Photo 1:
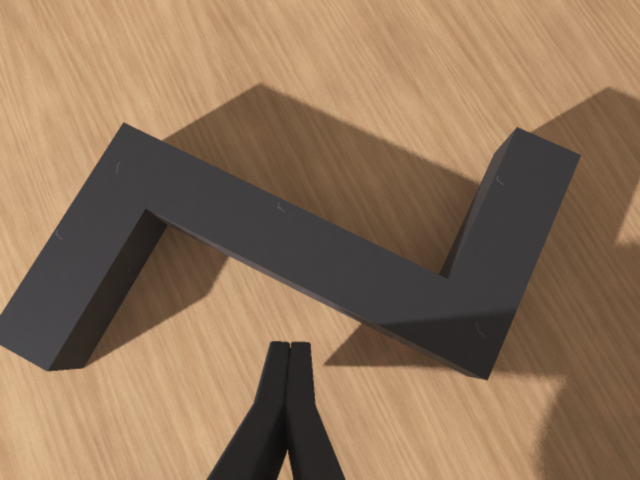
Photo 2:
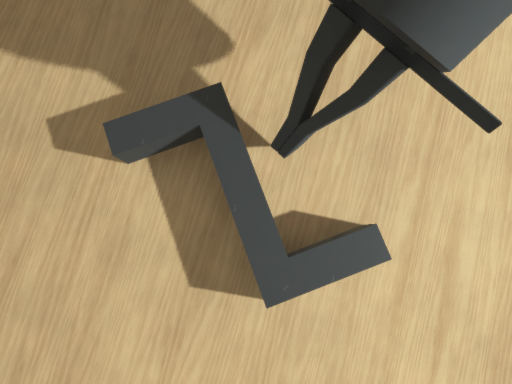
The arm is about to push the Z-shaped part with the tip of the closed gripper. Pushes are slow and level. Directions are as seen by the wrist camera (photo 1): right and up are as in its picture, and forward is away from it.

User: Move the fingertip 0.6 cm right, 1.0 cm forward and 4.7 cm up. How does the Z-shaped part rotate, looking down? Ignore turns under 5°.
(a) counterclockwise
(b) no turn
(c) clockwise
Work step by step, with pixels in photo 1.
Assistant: The push goes from (291, 369) to (311, 211).
In photo 1, it goes mostly up.
The center of mass is at (296, 250). Projected to the push's height, it's at (294, 246).
The push's line passes right of the center of mass.
Pushing up, right of the center of mass, turns it counterclockwise.
Answer: a
